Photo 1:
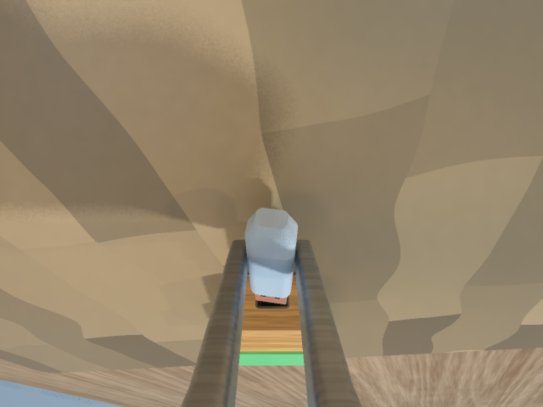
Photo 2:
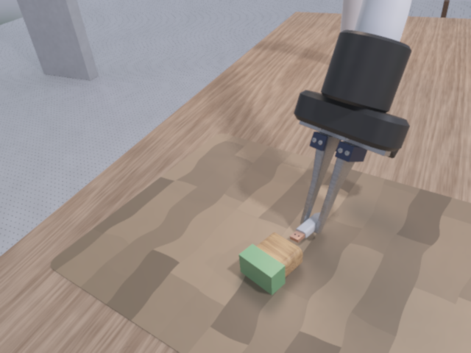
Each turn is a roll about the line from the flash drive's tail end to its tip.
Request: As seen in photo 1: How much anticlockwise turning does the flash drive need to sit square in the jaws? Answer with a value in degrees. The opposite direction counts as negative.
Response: +9
